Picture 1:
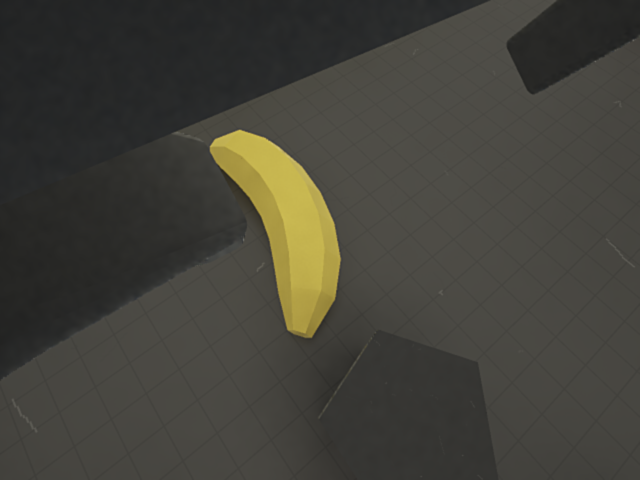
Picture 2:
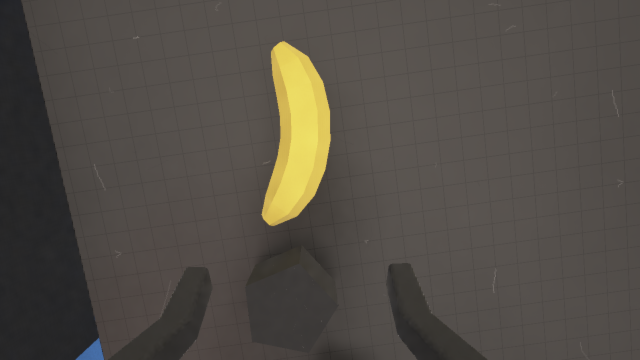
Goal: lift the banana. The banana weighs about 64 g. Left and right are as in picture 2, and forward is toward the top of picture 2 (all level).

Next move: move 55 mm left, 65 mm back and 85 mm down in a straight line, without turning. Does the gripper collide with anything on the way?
Yes
